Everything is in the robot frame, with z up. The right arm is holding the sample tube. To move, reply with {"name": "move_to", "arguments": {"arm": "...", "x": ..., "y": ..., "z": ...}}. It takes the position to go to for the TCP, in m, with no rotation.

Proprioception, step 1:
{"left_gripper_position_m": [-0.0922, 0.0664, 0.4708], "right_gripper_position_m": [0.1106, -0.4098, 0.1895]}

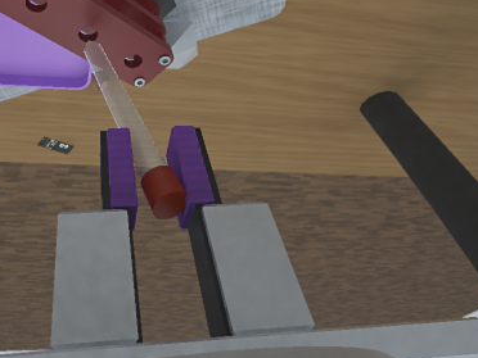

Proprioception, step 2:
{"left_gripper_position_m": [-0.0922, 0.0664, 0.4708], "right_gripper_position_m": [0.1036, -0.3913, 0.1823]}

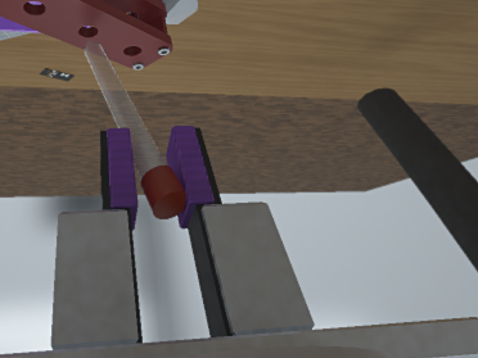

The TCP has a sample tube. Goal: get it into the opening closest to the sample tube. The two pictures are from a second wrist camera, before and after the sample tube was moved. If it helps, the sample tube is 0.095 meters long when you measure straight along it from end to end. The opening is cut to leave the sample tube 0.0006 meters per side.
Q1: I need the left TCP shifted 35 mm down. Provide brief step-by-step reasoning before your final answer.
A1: Now at [-0.0922, 0.0664, 0.4708]
Move by [0.0000, 0.0000, -0.0350]
x: -0.0922 + 0.0000 = -0.0922
y: 0.0664 + 0.0000 = 0.0664
z: 0.4708 - 0.0350 = 0.4358
So: {"name": "move_to", "arguments": {"arm": "left", "x": -0.0922, "y": 0.0664, "z": 0.4358}}
